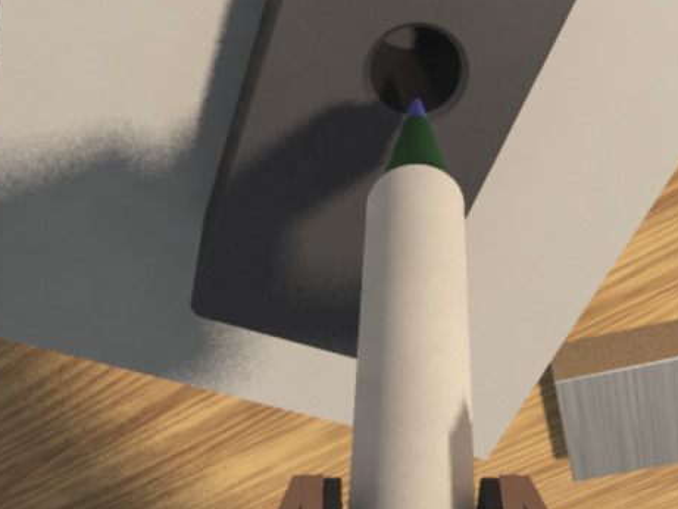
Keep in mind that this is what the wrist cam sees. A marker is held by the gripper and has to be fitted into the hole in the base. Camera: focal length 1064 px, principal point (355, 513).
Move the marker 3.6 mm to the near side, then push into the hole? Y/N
No. Tilt the marker's back end 2° right, pivoting on its leading end. Then make that move, and slide it straight in.
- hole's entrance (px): (415, 75)
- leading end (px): (416, 102)
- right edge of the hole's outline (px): (461, 70)
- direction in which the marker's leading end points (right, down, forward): [0.04, -0.76, 0.64]
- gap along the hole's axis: 2.0 mm
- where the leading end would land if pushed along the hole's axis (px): (416, 96)
